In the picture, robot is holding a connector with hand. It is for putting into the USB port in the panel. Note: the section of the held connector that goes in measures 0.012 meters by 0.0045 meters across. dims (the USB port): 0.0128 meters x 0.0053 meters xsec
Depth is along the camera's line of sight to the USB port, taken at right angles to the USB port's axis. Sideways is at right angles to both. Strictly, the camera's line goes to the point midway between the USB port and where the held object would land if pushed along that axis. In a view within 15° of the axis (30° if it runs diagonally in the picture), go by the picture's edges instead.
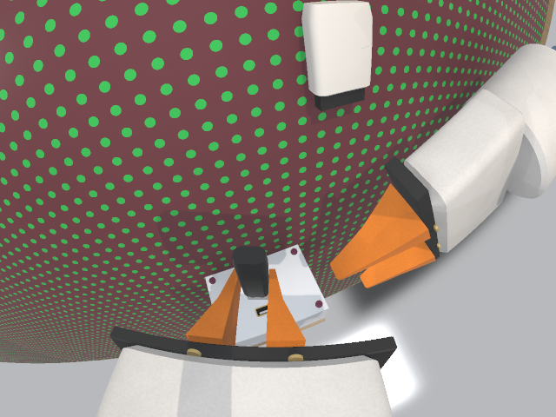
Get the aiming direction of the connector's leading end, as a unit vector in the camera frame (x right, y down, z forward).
[0.00, 0.64, 0.77]
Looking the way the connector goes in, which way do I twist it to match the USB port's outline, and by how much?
Counterclockwise, 20°
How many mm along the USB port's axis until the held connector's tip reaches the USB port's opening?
Hard to tell when looking along the axis: roughly 23 to 41 mm. A side view would help.
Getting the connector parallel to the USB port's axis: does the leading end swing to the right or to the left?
Right
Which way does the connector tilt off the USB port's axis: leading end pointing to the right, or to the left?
Left
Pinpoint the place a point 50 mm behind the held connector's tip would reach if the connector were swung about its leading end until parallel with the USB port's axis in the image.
(239, 262)
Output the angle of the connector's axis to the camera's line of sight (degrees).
18°
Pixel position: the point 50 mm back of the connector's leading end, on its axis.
(250, 259)
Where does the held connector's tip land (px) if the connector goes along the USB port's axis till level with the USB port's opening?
(264, 308)
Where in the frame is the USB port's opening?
(265, 309)
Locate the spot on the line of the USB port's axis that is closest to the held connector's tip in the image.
(258, 298)
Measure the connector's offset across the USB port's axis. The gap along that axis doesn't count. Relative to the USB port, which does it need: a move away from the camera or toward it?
toward
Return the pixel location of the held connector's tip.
(258, 296)
